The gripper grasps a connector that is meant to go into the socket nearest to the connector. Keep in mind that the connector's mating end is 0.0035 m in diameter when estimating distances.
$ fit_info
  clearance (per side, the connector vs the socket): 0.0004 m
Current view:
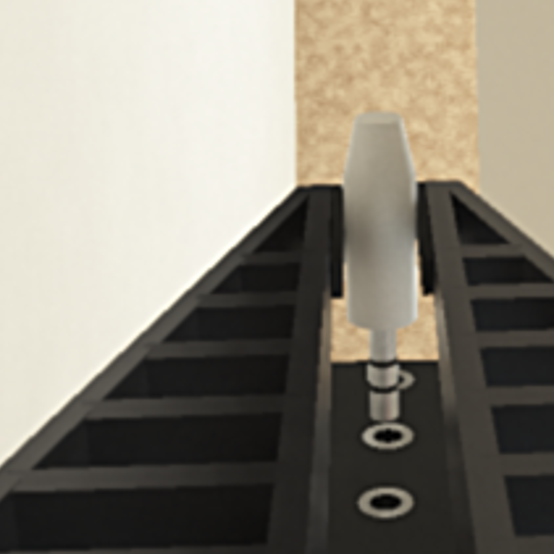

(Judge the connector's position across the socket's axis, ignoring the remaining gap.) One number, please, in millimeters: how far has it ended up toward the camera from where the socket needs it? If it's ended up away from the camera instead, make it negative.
-3.4 mm

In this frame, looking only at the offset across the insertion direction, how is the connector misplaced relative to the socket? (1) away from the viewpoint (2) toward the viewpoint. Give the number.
1

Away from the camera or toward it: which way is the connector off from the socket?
away
